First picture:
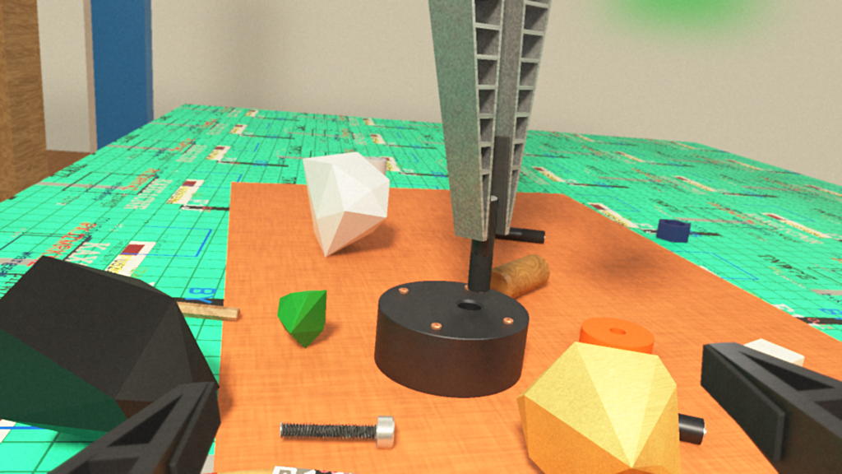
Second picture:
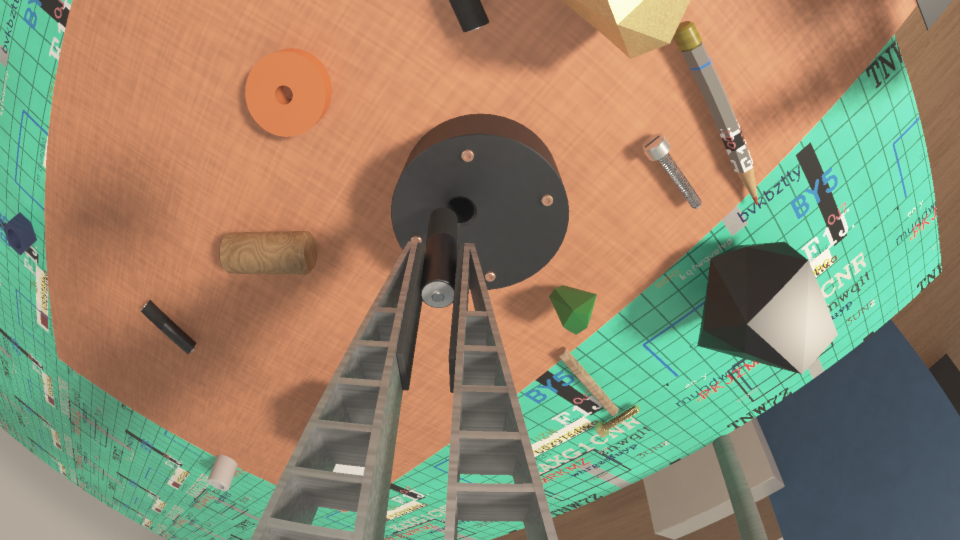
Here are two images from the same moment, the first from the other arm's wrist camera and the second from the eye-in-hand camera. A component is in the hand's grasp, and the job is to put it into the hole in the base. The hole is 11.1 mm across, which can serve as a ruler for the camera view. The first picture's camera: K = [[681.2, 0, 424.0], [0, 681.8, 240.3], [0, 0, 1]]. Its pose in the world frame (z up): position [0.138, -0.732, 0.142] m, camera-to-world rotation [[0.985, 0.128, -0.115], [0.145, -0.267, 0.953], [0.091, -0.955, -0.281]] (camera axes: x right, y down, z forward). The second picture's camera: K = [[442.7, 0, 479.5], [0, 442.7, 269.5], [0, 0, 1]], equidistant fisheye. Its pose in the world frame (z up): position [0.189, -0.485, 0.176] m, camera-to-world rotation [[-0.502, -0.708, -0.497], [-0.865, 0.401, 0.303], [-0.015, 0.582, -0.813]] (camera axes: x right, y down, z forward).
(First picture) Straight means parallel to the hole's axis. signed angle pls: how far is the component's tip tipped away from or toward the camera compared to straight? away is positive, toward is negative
+2°
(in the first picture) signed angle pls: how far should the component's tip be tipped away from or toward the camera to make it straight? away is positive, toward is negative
-2°
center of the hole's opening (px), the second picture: [459, 211]
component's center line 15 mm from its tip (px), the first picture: [481, 258]
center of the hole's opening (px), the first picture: [469, 304]
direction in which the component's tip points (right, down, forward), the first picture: [-0.06, 0.95, 0.32]
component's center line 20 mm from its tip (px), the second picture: [441, 249]
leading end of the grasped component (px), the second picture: [443, 219]
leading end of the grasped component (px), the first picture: [478, 288]
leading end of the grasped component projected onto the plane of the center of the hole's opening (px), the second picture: [444, 211]
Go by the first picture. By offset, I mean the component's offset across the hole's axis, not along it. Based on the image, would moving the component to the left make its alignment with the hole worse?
No
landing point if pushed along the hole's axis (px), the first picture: [477, 302]
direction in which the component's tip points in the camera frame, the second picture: [-0.03, -0.58, 0.81]
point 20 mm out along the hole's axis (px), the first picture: [474, 263]
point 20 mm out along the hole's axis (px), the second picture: [456, 239]
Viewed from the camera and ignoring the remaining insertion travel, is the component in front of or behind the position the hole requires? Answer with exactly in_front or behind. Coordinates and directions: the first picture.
behind
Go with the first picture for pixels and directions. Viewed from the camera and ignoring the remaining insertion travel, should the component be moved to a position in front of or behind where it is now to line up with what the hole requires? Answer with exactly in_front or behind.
in_front
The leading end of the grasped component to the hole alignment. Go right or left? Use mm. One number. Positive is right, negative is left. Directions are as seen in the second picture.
5.6
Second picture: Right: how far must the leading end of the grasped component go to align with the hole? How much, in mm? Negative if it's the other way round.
5.6
